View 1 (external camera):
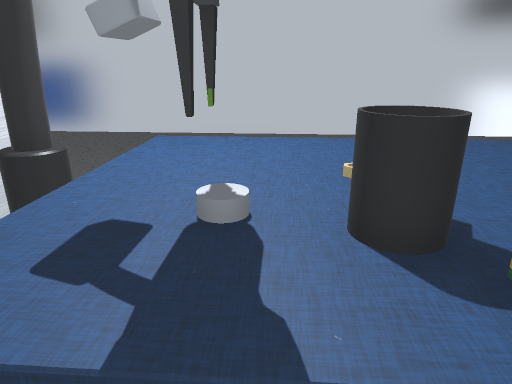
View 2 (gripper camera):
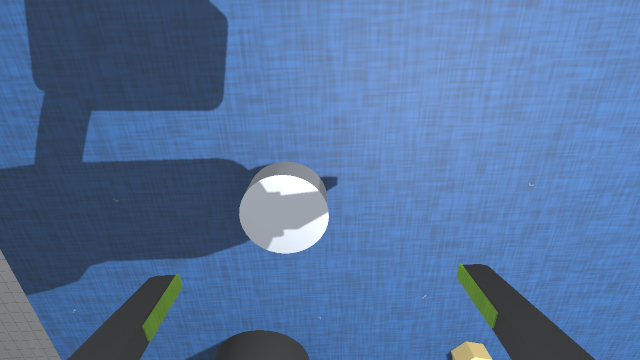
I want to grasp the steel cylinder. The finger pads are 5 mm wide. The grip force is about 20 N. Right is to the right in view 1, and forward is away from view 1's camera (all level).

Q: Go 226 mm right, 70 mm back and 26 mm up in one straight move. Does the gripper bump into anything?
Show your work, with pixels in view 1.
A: Path of the gripper's tip: (201, 110) to (505, 83)
Height above the table: 93 mm to 119 mm
Nothing is in the way.
Answer: No.
